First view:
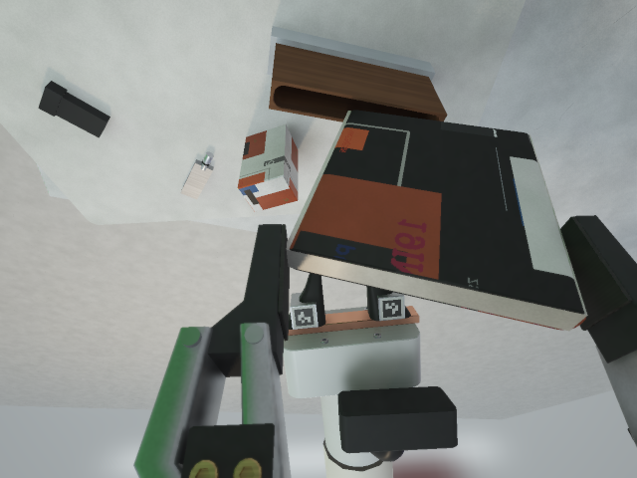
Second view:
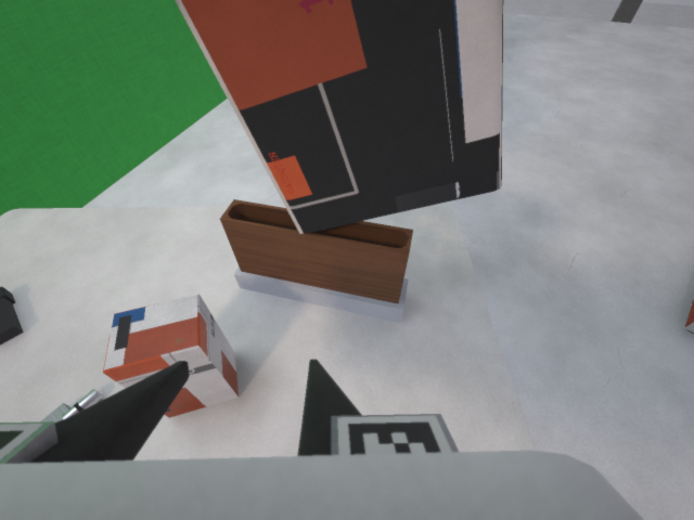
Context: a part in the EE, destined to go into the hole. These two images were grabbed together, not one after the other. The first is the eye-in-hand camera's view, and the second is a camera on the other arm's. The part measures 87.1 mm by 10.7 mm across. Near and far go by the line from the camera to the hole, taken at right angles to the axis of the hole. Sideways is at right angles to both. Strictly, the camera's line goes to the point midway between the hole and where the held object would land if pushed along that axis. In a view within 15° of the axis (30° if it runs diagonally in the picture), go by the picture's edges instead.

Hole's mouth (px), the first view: [359, 111]
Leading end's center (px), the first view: [433, 130]
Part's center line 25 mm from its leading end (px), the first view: [431, 157]
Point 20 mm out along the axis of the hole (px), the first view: [364, 135]
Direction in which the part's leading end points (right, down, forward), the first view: [0.27, -0.70, 0.66]
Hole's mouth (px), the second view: [314, 224]
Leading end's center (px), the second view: [393, 206]
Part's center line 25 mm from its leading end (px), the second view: [380, 155]
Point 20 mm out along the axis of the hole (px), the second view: [311, 189]
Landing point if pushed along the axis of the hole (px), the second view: [390, 229]
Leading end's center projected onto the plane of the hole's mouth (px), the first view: [427, 115]
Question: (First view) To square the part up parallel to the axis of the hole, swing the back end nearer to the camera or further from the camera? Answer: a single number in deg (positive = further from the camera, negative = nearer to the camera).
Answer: +12
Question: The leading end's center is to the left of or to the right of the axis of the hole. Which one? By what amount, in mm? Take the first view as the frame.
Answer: Right, 31.1 mm
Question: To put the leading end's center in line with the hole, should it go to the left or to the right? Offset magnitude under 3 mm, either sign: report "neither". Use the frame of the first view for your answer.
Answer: Left
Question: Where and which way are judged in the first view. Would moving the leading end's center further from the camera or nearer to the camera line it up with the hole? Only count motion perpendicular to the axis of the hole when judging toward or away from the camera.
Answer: Nearer
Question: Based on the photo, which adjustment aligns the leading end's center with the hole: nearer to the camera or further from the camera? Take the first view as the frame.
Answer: Nearer
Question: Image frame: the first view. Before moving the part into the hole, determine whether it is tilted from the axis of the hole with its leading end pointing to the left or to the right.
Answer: Right
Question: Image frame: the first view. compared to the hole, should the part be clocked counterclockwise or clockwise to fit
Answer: clockwise
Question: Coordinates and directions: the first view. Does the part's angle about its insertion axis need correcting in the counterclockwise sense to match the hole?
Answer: No.
